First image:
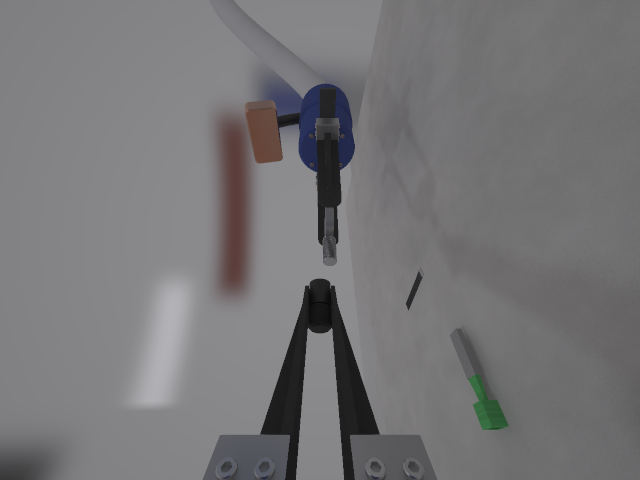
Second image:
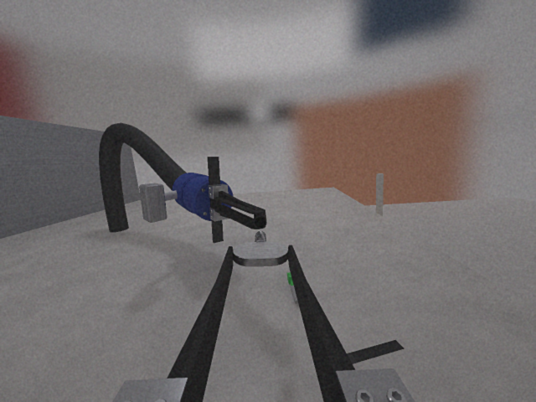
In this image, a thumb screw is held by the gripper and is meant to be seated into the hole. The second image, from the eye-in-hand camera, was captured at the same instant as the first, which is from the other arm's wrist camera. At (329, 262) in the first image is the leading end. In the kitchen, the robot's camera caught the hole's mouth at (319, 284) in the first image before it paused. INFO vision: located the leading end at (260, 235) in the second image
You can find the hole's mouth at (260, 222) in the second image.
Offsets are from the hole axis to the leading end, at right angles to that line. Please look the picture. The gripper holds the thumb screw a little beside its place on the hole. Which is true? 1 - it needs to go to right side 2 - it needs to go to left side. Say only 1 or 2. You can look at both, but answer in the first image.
2
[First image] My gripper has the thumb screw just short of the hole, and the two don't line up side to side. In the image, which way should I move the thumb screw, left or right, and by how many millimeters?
Left, 7 mm
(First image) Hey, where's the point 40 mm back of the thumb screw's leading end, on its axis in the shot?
(328, 222)
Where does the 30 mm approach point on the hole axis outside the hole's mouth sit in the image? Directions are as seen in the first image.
(319, 249)
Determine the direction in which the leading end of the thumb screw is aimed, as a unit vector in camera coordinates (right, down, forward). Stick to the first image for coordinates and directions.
[0.00, 0.73, -0.69]
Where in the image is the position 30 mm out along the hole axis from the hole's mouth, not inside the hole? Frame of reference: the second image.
(260, 233)
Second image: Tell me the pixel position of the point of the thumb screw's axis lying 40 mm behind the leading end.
(260, 256)
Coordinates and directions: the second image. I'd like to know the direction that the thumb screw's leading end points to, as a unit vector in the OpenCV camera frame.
[-0.04, -0.21, 0.98]
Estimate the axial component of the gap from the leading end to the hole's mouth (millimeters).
18 mm
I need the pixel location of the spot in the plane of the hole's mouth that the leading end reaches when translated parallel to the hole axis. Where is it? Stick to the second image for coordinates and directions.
(260, 229)
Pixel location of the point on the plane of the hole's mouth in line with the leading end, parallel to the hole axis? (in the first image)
(330, 284)
